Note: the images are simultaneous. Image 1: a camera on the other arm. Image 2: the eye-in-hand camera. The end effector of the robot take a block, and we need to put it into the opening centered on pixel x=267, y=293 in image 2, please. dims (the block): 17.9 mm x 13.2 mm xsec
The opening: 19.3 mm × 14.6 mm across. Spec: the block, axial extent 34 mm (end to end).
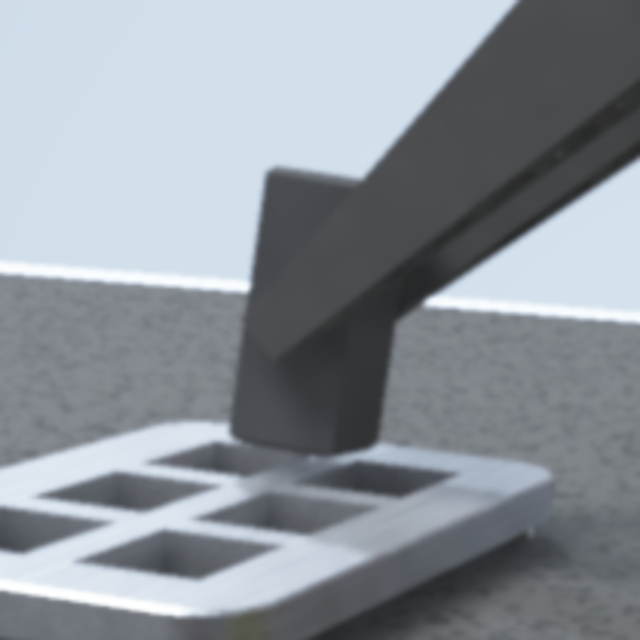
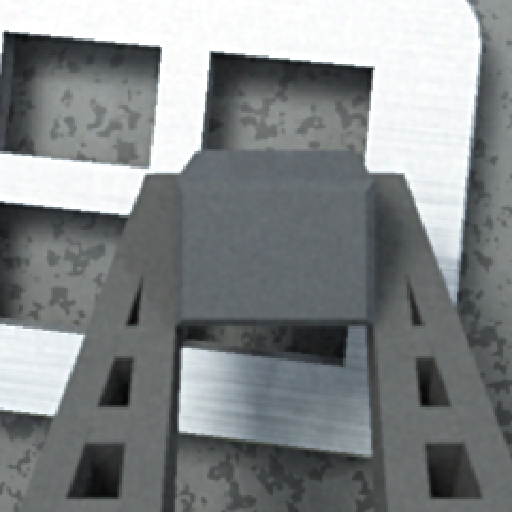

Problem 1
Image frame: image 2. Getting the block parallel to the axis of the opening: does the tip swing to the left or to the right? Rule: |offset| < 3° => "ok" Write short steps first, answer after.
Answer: Tip at [274, 207]
30 mm back along its center line: [274, 248]
If it were straight, that would be at [241, 224]
The difference has a component of 32.9 px to the right
At about 10.91 px/mm, that's 32.9 / 10.91 = 3.0 mm
Its tail end leans asin(3.0 / 30) = 6° that way, so its tip points to the left
Answer: right
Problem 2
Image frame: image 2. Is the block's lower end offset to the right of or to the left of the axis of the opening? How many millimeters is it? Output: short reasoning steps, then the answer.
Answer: Tip at [274, 207], opening at [267, 293]
Gap along the axis ≈ 2.7 mm
Pushed straight in, it lands at [277, 206]
Its miss has a component of 9.6 px to the right
Scale that way ≈ 8.61 px/mm
Offset = 9.6 / 8.61 = 1.1 mm
Answer: 1.1 mm right
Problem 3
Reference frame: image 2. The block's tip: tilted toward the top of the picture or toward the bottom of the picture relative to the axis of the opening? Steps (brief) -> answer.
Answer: Tip at [274, 207]
30 mm back along its center line: [274, 248]
If it were straight, that would be at [241, 224]
The difference has a component of 23.8 px toward the bottom of the picture
At about 10.98 px/mm, that's 23.8 / 10.98 = 2.2 mm
Its tail end leans asin(2.2 / 30) = 4° that way, so its tip points toward the top of the picture
Answer: up
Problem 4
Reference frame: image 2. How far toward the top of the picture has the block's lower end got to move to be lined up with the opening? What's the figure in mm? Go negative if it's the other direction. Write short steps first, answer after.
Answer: Tip at [274, 207], opening at [267, 293]
Gap along the axis ≈ 2.7 mm
Pushed straight in, it lands at [277, 206]
Its miss has a component of 88.0 px toward the top of the picture
Scale that way ≈ 8.67 px/mm
Offset = 88.0 / 8.67 = 10.1 mm
Answer: -10.1
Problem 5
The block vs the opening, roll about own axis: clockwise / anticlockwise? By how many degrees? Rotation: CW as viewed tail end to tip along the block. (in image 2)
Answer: 6° anticlockwise
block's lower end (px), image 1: [303, 446]
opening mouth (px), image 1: [378, 478]
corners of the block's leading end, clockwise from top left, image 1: [236, 442], [283, 435], [368, 450], [325, 458]
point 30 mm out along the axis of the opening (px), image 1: [389, 234]
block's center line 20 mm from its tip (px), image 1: [327, 286]
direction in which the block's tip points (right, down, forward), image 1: [-0.16, 0.98, 0.11]
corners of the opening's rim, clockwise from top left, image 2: [191, 221], [357, 240], [344, 366], [178, 346]
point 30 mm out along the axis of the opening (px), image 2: [233, 331]
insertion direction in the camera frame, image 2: [0.10, 0.01, 0.99]
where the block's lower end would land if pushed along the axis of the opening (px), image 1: [302, 468]
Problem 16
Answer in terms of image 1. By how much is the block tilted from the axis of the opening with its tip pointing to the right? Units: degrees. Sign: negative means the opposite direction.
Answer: -6
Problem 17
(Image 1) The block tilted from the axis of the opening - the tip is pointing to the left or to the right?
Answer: left
